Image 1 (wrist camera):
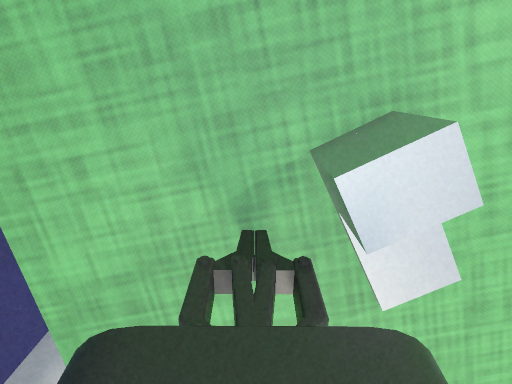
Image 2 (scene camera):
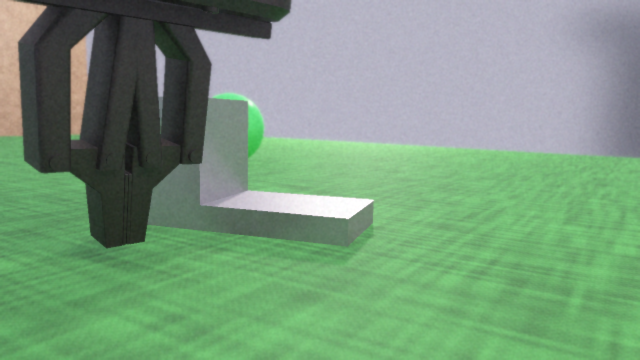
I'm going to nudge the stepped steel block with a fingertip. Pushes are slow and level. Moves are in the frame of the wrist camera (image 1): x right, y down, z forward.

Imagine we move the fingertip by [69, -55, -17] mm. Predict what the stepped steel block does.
It slides, and turns clockwise by about 45° (seen from above).

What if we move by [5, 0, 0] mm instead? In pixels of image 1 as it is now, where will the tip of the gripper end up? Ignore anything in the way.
[263, 240]
